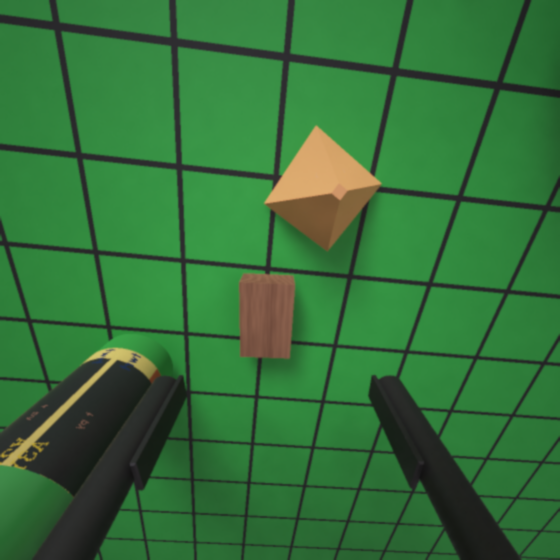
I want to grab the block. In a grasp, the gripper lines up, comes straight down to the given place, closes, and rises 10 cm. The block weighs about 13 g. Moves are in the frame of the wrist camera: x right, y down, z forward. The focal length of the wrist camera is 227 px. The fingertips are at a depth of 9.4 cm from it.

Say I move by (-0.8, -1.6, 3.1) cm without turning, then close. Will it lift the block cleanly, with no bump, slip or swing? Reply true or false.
false

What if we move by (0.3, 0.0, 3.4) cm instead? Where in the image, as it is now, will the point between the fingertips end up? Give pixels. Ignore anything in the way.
(284, 357)

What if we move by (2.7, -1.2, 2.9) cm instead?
(328, 338)

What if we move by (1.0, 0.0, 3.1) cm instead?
(296, 360)

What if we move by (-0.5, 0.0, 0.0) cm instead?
(266, 384)
